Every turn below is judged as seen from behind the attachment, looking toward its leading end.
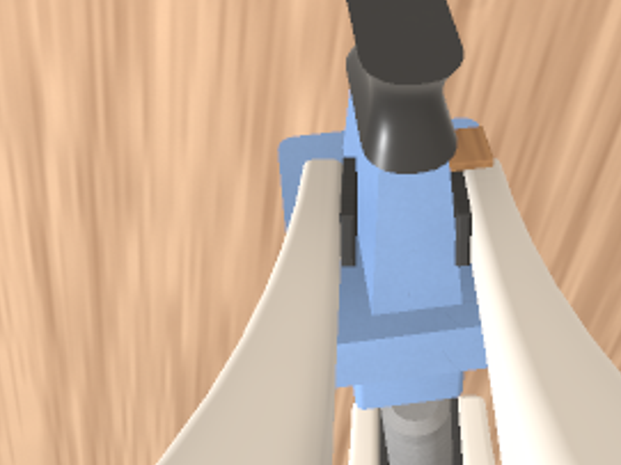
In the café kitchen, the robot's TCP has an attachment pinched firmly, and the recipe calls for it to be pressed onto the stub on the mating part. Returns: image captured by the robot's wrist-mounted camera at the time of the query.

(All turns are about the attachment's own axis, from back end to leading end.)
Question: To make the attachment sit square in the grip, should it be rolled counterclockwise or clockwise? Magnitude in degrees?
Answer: Clockwise, 8°

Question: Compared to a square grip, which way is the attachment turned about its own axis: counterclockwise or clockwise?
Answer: Counterclockwise
